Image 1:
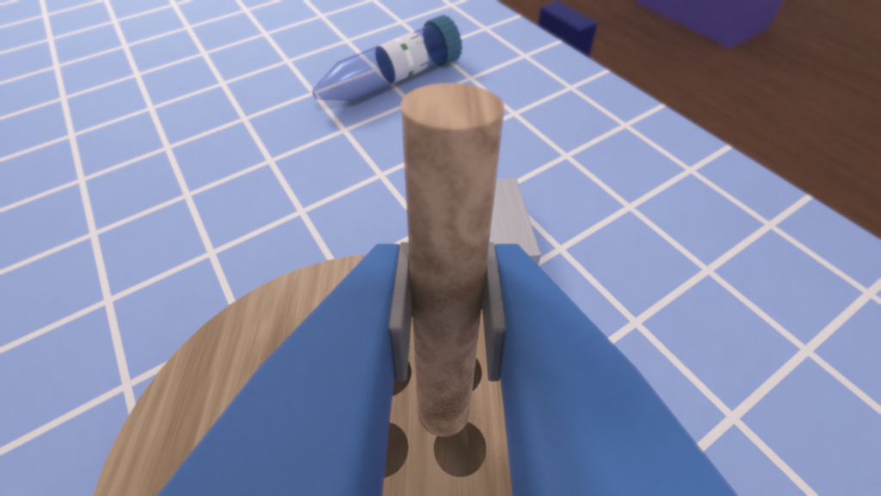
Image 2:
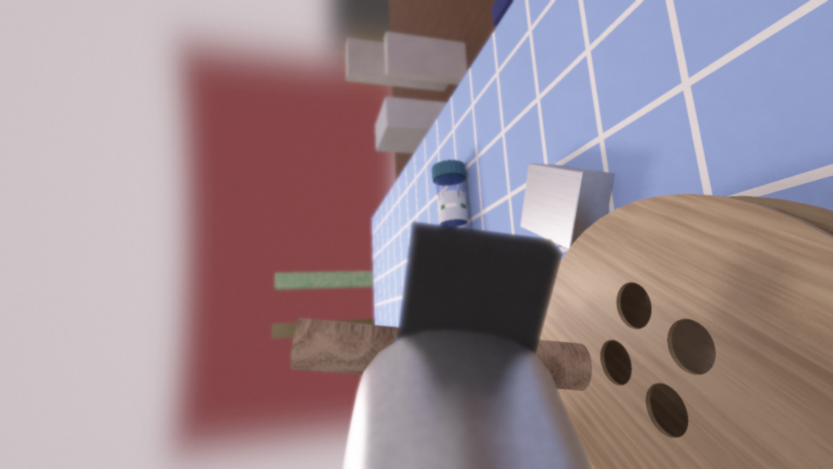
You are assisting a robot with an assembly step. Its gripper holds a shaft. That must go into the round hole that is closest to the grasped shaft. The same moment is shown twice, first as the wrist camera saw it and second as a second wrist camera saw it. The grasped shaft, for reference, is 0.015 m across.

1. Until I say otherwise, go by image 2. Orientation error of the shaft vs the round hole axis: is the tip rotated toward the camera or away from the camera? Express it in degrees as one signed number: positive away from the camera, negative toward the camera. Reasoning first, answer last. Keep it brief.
If it were straight, the shaft would be seen about 55° from end-on
It's seen about 62° from end-on
Its back end leans 62 - 55 = 7° away from the camera, so its tip points toward the camera
Answer: -7
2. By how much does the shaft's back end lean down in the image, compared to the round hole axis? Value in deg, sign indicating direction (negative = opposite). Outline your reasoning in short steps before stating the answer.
Tip at [579, 366]
50 mm back along its center line: [431, 354]
If it were straight, that would be at [436, 380]
The difference has a component of 26.8 px up in the image
At about 3.42 px/mm, that's 26.8 / 3.42 = 7.8 mm
Its back end leans asin(7.8 / 50) = 9° that way, so its tip points down in the image
Answer: -9
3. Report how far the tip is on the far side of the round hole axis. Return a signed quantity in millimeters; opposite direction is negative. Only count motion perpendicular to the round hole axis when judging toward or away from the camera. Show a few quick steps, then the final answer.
Image 2: tip at [579, 366], round hole at [689, 346]
Image 1: tip at [443, 410], round hole at [460, 447]
Let g be the gap along the axis, d the offset away from image 2's camera, and s the offset downward in image 2
s ≈ 3.2 mm
In image 2 it looks 32.4 mm out along the axis: 0.68 g + 0.73 d - 0.01 s = 32.4
In image 1 it looks -4.6 mm across the axis (right is positive): -0.65 d - 0.76 s = -4.6
Solving: g = 44.1 mm, d = 3.3 mm
Answer: +3.3
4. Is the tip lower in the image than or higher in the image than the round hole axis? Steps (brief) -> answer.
Tip at [579, 366], round hole at [689, 346]
Gap along the axis ≈ 44.2 mm
Pushed straight in, it lands at [685, 356]
Its miss has a component of 9.7 px down in the image
Scale that way ≈ 3.0 px/mm
Offset = 9.7 / 3.0 = 3.2 mm
Answer: Lower
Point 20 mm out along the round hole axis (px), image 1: [459, 433]
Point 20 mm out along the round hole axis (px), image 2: [644, 350]
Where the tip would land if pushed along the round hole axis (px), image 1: [447, 446]
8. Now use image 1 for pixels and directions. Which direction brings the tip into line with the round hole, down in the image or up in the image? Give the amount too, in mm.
Down, 0.3 mm
